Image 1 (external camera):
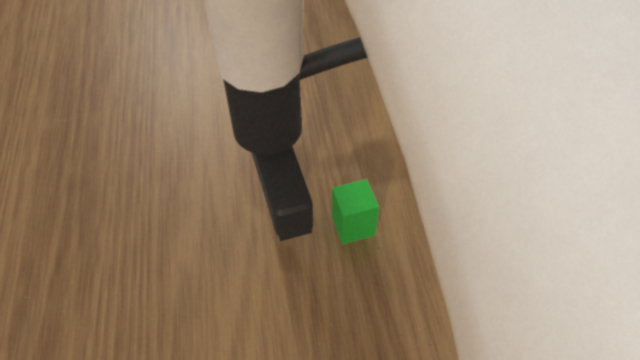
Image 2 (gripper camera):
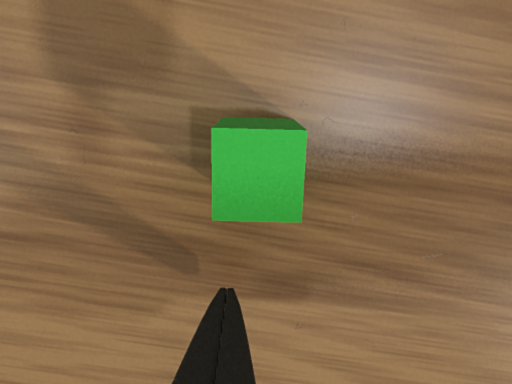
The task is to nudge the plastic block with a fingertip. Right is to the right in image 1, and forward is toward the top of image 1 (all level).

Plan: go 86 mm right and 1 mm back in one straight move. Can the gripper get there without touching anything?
No
